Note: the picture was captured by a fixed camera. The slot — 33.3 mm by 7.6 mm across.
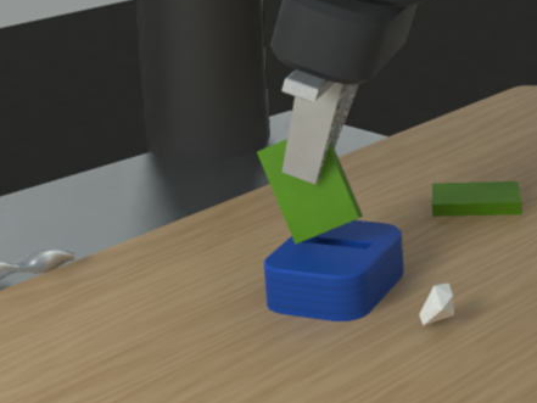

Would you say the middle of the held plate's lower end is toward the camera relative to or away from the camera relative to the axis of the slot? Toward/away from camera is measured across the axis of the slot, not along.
toward

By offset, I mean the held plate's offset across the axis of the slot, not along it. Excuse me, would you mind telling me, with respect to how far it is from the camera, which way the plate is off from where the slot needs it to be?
Too near the camera

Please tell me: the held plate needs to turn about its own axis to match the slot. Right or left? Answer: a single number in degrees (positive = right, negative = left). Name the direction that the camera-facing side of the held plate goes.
-8

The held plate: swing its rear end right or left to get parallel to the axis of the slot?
right

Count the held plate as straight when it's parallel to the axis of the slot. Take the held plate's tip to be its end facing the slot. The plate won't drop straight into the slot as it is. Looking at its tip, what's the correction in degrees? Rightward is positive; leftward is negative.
-19°

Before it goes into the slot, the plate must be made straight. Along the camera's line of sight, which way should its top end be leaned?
Toward the camera

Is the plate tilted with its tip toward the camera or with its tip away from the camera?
It's tilted 20° with its tip toward the camera.
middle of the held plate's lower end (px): (329, 230)
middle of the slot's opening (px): (335, 241)
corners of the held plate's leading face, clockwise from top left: (295, 244), (300, 242), (363, 216), (358, 218)
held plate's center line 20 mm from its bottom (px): (311, 188)
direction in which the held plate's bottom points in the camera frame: [0.38, 0.92, -0.11]
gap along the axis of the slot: 9 mm
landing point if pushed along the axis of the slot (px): (330, 248)
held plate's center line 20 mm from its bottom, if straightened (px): (326, 187)
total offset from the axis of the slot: 8 mm
